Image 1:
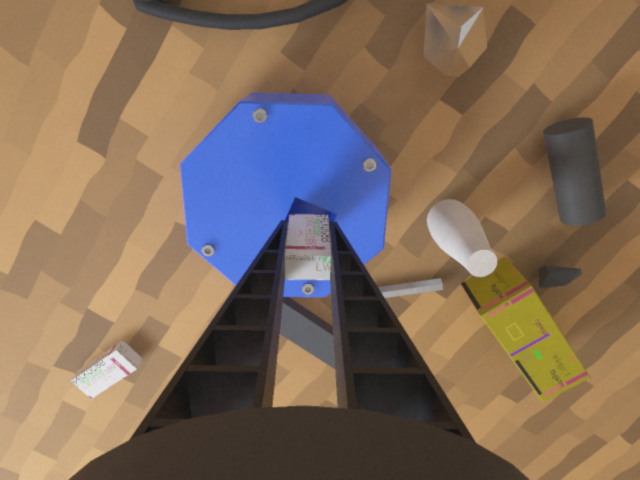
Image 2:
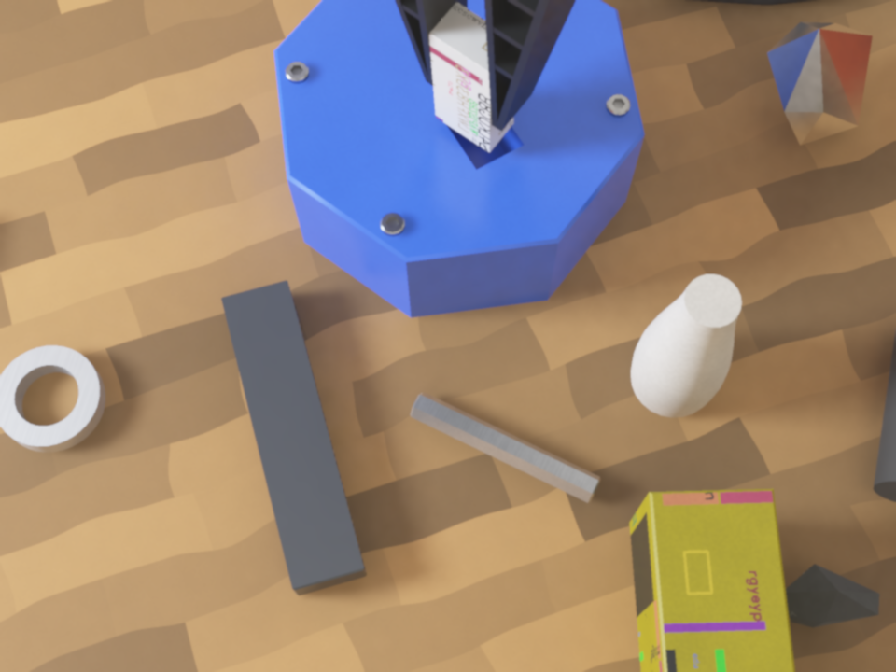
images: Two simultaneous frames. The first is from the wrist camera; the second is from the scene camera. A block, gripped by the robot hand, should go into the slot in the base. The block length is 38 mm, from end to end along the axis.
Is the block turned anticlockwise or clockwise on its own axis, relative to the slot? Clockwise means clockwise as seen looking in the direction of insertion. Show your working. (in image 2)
Across its leading end, its midline runs from (447, 102) to (501, 138)
Matched to the slot, that would run from (457, 94) to (491, 146)
So it's rolled about 23° anticlockwise
Answer: anticlockwise
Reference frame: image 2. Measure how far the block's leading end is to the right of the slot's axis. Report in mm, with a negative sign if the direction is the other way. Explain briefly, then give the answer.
Leading end at (474, 120), slot at (479, 126)
Gap along the axis ≈ 3.9 mm
Pushed straight in, it lands at (474, 128)
Its miss has a component of 4.8 px to the left
Scale that way ≈ 4.03 px/mm
Offset = 4.8 / 4.03 = 1.2 mm
Answer: -1.2
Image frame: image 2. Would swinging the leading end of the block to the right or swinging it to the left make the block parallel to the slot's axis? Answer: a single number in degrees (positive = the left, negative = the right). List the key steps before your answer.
Leading end at (474, 120)
30 mm back along its center line: (473, 55)
If it were straight, that would be at (476, 51)
The difference has a component of 3.0 px to the left
At about 4.5 px/mm, that's 3.0 / 4.5 = 0.7 mm
Its tail end leans asin(0.7 / 30) = 1° that way, so its leading end points to the right
Answer: 1
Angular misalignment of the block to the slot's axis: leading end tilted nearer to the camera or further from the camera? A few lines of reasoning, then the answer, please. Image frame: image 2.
If it were straight, the block would be seen about 30° from end-on
It's seen about 28° from end-on
Its tail end leans 30 - 28 = 2° nearer to the camera, so its leading end points further from the camera
Answer: further
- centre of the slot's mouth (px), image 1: (310, 219)
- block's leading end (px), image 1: (308, 225)
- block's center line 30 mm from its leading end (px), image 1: (308, 257)
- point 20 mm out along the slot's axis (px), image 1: (309, 236)
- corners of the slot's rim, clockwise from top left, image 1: (295, 196), (337, 214), (324, 240), (282, 223)
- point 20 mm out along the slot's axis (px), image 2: (480, 82)
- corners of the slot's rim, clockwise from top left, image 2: (434, 107), (482, 83), (524, 144), (476, 170)
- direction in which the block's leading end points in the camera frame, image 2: [0.03, 0.31, 0.95]
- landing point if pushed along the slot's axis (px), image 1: (308, 221)
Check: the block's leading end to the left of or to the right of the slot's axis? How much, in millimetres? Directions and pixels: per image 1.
left, 0.6 mm
